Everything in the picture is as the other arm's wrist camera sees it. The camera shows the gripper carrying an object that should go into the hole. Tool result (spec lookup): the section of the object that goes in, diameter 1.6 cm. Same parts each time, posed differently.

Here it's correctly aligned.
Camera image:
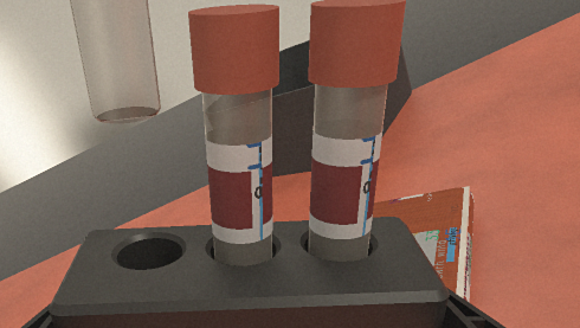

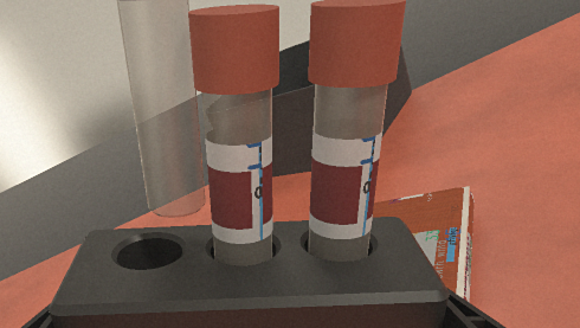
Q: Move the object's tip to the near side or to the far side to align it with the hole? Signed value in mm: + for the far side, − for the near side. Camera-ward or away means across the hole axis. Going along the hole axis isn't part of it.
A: -7.1
